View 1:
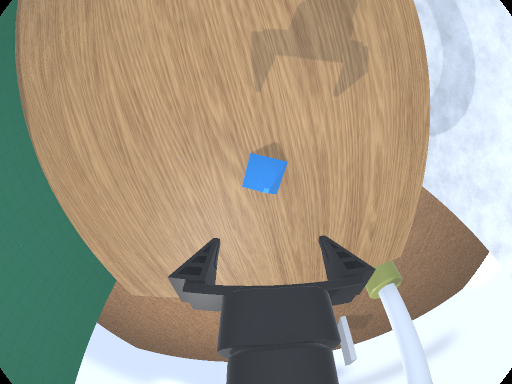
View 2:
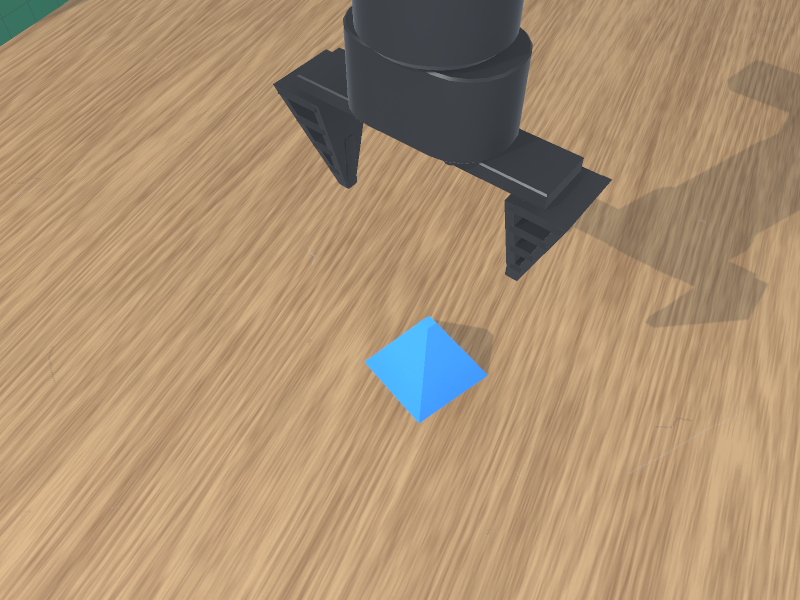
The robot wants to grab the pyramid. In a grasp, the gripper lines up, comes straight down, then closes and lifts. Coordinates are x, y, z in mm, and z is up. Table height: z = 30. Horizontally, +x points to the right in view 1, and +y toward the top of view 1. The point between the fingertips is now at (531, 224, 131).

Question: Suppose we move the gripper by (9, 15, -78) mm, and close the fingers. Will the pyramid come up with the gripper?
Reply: No

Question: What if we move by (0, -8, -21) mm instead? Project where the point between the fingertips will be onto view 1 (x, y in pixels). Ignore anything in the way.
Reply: (268, 230)

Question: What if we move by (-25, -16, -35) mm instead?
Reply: (239, 226)

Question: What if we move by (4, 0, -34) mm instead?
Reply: (272, 212)

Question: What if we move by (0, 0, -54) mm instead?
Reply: (266, 200)

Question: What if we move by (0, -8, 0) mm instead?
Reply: (269, 248)

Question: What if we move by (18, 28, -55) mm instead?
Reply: (287, 171)

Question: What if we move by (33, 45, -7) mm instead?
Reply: (323, 179)

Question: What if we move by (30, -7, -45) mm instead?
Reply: (298, 211)
